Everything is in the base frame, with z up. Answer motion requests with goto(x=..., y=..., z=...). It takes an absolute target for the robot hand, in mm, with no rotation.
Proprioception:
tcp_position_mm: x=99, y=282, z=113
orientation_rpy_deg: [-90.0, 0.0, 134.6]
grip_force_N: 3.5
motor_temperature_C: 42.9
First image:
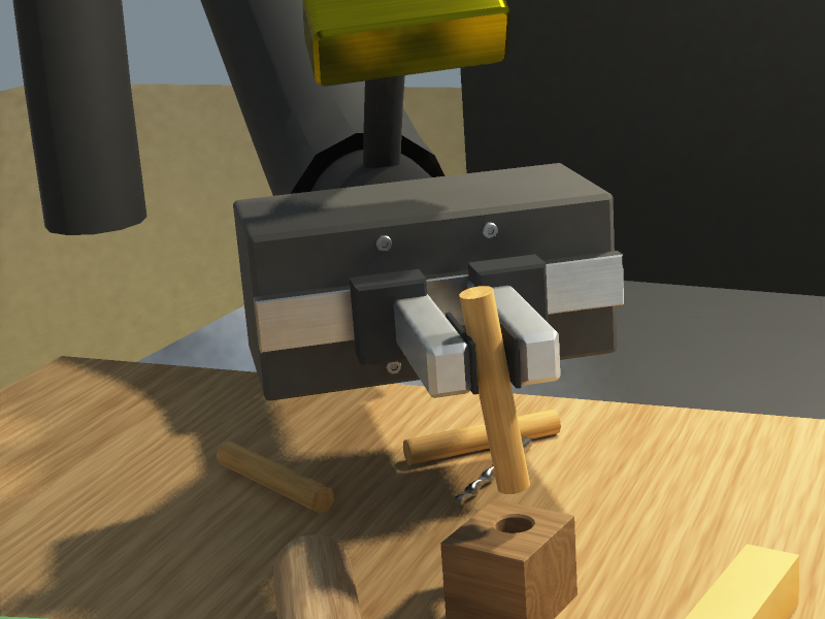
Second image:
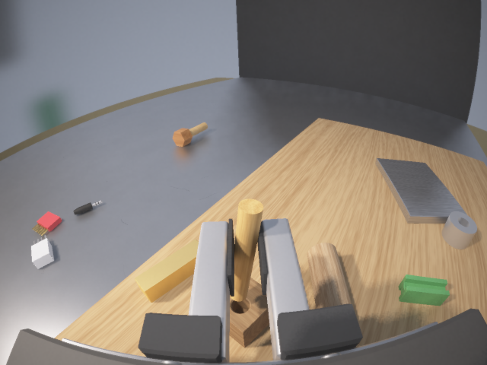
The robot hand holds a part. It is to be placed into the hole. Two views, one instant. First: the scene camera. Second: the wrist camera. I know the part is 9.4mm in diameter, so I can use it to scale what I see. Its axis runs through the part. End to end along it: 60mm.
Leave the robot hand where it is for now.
goto(x=99, y=282, z=113)
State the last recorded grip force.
3.5 N
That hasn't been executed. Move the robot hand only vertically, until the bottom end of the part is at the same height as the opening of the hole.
goto(x=99, y=282, z=101)
